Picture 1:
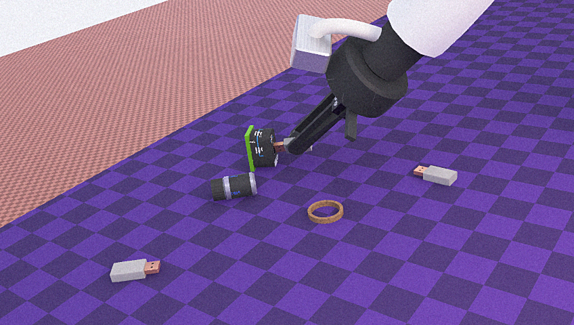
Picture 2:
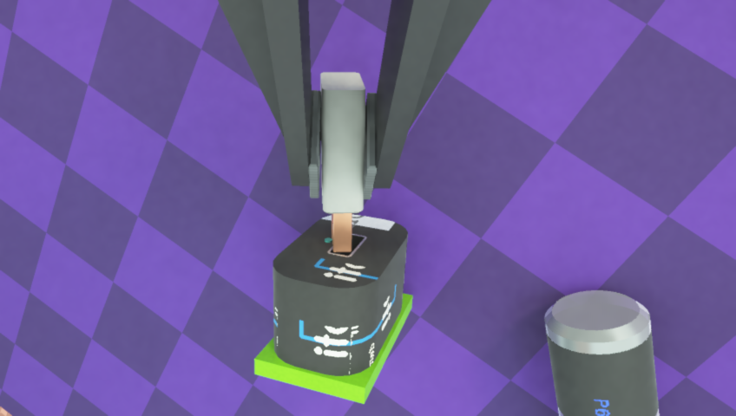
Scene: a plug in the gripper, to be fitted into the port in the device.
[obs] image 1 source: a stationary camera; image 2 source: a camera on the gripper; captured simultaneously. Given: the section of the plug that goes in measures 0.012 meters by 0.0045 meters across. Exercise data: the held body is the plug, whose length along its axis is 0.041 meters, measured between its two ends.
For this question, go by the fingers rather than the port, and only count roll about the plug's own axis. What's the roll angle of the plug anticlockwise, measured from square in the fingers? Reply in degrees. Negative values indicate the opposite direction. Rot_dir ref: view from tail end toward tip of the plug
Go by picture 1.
3
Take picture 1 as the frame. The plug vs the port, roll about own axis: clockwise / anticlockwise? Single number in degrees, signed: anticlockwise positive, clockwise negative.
24
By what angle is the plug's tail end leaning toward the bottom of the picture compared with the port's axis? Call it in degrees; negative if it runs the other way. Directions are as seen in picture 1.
-5
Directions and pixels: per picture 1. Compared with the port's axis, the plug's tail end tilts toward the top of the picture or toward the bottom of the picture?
up
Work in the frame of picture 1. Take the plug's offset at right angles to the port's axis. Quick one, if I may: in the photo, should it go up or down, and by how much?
Down, 0.7 mm
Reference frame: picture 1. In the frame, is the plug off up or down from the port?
up
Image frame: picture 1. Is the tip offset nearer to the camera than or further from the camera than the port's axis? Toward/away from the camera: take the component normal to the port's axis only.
further
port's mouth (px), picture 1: (274, 148)
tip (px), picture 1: (275, 147)
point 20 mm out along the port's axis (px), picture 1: (291, 147)
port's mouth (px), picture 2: (347, 244)
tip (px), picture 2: (341, 240)
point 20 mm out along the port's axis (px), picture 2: (351, 169)
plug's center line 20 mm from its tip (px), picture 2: (341, 167)
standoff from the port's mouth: 0.7 mm
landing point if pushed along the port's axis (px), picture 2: (341, 243)
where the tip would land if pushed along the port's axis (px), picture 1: (274, 147)
